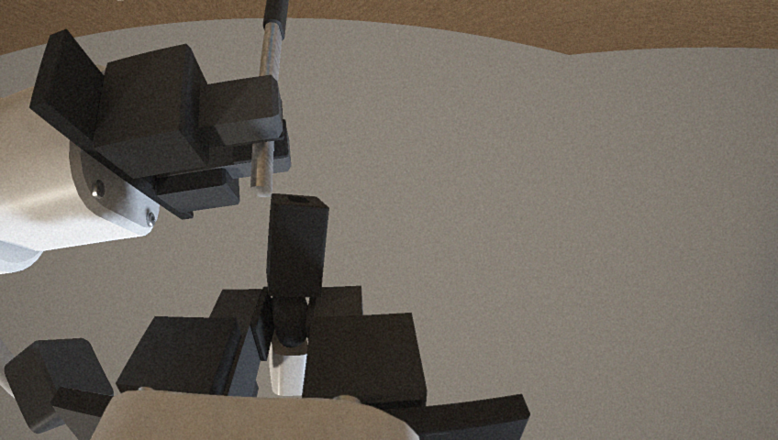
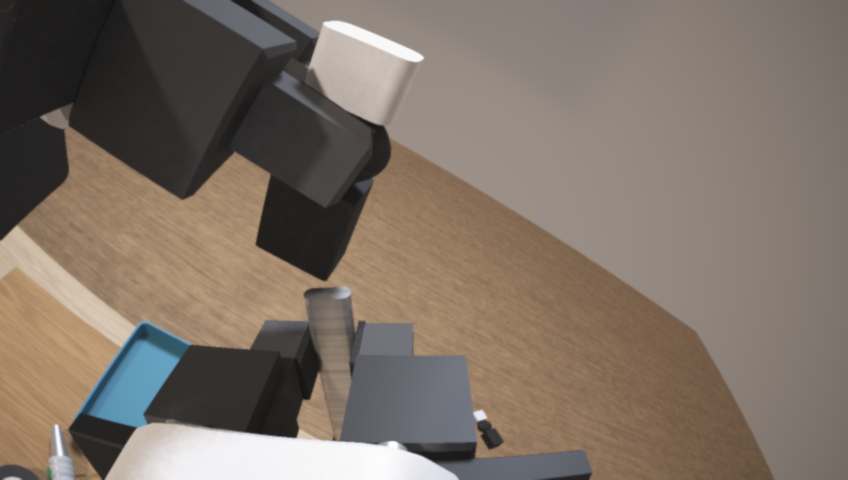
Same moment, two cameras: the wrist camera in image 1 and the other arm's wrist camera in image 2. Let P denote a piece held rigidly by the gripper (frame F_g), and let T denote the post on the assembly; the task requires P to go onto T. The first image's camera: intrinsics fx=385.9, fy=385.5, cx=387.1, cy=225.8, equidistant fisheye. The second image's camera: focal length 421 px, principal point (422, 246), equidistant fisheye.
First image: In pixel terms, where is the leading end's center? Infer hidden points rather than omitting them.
(298, 199)
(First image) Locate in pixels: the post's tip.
(261, 191)
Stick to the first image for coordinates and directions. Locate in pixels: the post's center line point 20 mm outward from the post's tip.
(260, 263)
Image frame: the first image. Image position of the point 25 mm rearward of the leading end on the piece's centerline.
(291, 292)
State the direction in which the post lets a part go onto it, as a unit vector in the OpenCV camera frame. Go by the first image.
[-0.05, -0.98, 0.20]
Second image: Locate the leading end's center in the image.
(300, 249)
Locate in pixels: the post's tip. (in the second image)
(327, 293)
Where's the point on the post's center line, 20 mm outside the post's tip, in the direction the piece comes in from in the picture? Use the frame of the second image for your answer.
(316, 211)
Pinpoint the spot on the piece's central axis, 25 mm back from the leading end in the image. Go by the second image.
(328, 162)
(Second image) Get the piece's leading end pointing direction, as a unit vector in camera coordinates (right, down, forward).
[-0.39, 0.73, 0.56]
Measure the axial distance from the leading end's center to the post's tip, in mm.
4.8 mm
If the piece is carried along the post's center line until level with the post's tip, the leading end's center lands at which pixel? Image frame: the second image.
(303, 266)
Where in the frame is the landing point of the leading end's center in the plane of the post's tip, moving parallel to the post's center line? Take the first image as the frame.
(298, 181)
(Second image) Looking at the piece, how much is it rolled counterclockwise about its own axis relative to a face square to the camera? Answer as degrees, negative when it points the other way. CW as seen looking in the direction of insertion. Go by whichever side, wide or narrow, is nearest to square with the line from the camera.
-16
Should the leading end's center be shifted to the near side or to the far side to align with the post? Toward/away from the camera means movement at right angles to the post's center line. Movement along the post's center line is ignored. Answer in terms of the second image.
Near side
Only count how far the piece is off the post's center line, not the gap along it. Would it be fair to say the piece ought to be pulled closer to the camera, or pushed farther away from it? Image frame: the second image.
pulled
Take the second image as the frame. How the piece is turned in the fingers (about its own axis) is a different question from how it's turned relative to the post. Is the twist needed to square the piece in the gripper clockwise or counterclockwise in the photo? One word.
counterclockwise
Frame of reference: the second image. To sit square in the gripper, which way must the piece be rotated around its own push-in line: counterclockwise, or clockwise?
It must be rotated counterclockwise, by 15 degrees.
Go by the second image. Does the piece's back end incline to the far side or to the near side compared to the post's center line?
Near side
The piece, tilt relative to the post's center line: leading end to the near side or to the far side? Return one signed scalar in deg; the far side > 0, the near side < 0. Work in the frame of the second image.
14
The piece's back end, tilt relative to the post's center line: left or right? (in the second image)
Right
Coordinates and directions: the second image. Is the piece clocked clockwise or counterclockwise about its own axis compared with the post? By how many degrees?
Clockwise, 17°
